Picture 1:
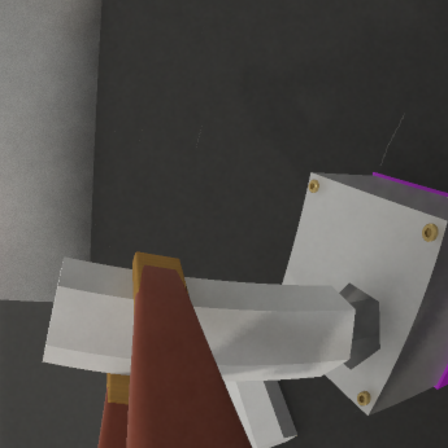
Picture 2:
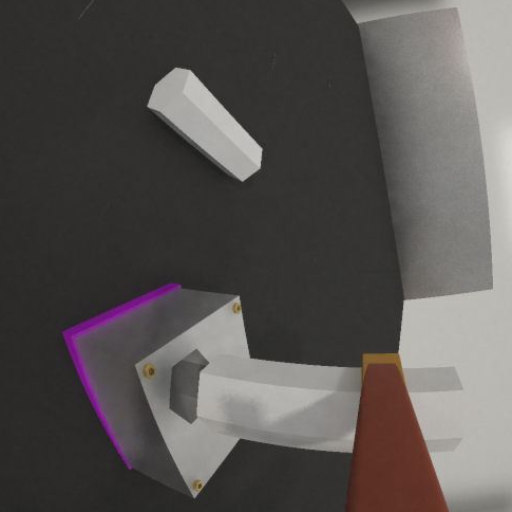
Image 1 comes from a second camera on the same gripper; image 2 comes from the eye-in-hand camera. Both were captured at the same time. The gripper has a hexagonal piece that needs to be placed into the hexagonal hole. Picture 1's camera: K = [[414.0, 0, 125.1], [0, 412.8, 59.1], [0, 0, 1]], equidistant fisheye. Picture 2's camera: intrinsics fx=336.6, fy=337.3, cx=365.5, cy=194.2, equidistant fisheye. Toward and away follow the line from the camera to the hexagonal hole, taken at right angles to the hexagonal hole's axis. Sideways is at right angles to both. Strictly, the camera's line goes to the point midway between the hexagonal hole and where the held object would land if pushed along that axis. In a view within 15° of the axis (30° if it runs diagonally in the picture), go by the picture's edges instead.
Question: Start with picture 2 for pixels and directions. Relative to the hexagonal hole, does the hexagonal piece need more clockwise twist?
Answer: No.
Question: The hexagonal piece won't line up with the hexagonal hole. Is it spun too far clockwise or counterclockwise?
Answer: It's spun 4° too far clockwise.
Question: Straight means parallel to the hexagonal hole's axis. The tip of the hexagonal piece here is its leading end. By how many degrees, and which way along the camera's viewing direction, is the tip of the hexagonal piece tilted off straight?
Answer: 7° toward the camera
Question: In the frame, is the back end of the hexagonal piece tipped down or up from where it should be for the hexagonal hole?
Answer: up
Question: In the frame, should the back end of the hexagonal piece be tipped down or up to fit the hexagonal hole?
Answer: down
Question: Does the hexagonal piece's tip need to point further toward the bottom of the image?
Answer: No
